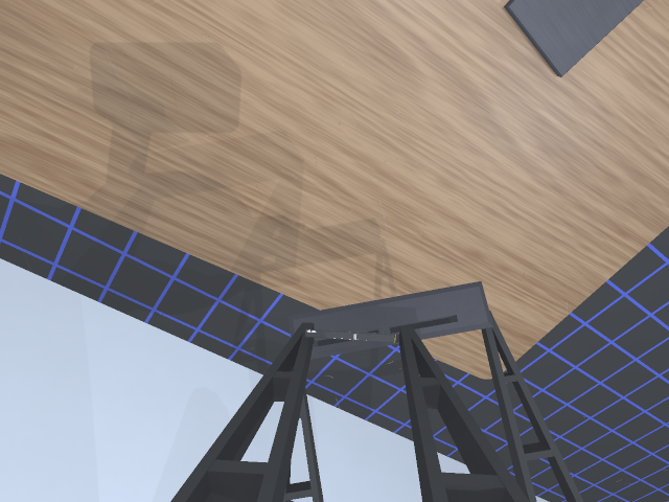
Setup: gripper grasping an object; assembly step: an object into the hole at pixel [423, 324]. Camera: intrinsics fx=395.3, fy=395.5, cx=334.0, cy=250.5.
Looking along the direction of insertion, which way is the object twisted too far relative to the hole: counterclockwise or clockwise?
clockwise

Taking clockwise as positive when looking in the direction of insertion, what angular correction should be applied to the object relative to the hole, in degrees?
-14°

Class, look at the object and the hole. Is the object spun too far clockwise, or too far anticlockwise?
clockwise

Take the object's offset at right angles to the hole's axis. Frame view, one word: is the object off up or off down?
down

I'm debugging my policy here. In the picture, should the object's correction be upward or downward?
Upward

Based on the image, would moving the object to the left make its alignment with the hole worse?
Yes

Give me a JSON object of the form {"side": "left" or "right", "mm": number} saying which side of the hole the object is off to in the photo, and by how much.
{"side": "left", "mm": 20.2}

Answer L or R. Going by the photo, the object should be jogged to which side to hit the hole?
R

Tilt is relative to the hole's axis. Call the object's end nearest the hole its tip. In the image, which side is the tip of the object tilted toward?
Right

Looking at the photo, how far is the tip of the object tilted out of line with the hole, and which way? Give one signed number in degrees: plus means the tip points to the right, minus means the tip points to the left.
9°

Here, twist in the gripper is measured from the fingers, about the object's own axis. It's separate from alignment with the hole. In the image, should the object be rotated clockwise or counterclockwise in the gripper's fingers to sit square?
counterclockwise

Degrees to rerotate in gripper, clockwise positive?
-2°

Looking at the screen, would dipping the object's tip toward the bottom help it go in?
Yes

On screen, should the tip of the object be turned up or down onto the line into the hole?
down
